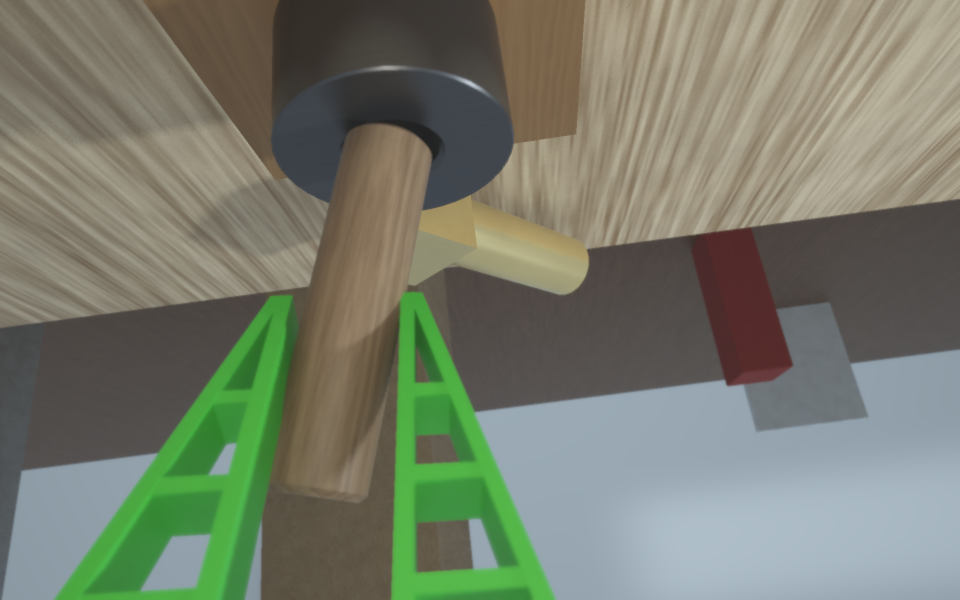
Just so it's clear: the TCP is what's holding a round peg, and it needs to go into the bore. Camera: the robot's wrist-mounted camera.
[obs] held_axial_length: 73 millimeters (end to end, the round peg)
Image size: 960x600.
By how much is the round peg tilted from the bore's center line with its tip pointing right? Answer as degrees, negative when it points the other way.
14

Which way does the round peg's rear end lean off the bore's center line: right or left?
Left

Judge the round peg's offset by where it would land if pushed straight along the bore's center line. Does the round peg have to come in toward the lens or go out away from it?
out

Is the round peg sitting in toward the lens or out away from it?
in

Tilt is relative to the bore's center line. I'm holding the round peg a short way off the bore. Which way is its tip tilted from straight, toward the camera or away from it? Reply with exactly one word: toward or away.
toward
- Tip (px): [389, 145]
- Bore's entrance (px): [392, 153]
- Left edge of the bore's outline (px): [344, 155]
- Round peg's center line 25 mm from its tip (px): [367, 250]
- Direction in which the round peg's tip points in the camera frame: [0.14, -0.93, 0.33]
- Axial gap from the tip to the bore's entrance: 0.22 cm
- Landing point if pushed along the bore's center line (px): [389, 137]
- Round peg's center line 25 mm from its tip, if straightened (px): [397, 248]
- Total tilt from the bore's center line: 15°
